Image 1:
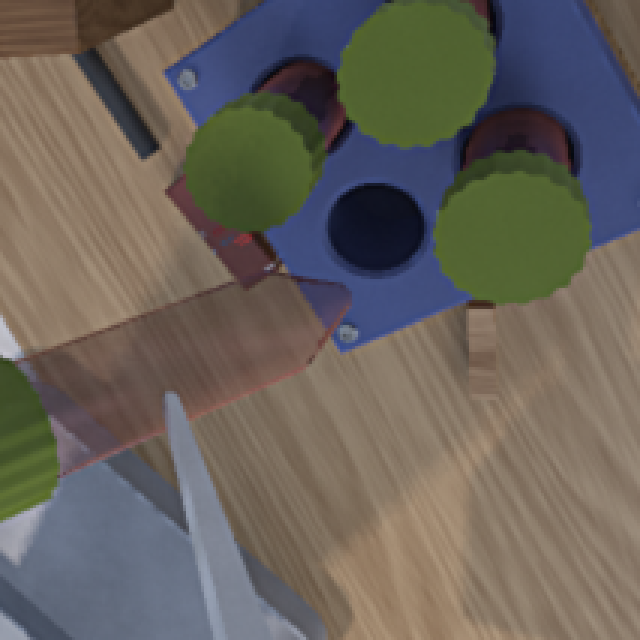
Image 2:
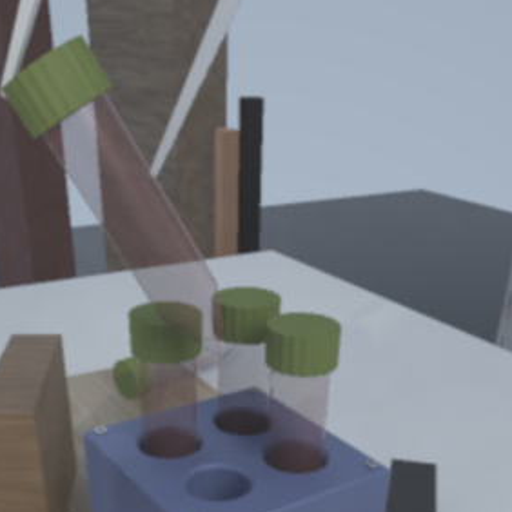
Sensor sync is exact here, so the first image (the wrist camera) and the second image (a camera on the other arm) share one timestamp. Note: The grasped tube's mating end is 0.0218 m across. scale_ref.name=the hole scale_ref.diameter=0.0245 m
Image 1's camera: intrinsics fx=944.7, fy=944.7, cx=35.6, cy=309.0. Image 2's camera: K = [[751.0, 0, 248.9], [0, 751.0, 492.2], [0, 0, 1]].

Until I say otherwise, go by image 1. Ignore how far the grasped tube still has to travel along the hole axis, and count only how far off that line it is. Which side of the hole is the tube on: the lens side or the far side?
the lens side
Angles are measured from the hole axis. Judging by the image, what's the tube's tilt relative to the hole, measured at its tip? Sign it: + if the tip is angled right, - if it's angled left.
30°
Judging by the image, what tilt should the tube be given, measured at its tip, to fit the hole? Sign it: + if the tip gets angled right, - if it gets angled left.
-30°
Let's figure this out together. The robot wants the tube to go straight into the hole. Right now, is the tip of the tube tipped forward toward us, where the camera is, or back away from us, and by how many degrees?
Forward toward us, 9 degrees.
